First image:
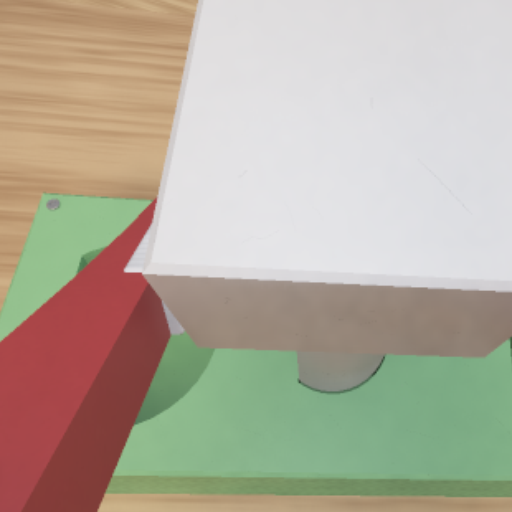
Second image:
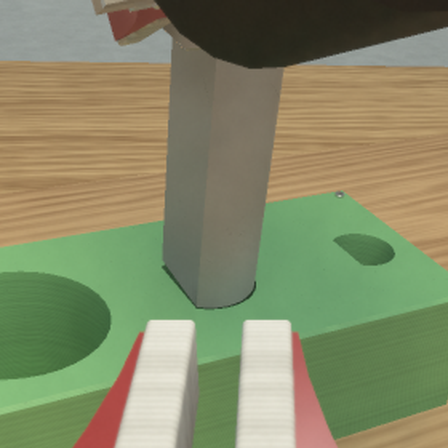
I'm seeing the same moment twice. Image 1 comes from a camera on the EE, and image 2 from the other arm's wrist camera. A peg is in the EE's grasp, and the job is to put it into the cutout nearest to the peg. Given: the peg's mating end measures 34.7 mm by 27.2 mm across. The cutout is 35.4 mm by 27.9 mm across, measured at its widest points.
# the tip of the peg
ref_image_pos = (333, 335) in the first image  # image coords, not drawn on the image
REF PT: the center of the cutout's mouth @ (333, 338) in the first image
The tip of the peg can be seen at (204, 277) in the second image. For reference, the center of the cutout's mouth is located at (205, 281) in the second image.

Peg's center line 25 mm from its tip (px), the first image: (336, 315)
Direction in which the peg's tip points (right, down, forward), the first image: [-0.13, 0.44, 0.89]
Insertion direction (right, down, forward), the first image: [-0.14, 0.52, 0.84]
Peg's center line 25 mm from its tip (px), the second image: (210, 214)
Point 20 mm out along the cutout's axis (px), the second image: (207, 229)
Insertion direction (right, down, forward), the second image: [-0.09, 0.79, 0.61]
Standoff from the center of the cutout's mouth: 1.7 mm
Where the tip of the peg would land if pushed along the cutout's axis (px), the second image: (204, 281)
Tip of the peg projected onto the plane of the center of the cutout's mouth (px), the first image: (333, 337)

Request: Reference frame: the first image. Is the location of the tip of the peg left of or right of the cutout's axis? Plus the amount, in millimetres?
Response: Left, 0.1 mm

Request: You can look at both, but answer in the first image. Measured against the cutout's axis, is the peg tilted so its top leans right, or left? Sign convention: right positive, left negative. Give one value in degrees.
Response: 0

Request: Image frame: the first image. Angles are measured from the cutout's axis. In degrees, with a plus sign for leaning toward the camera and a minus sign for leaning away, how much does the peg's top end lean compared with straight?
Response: +5°
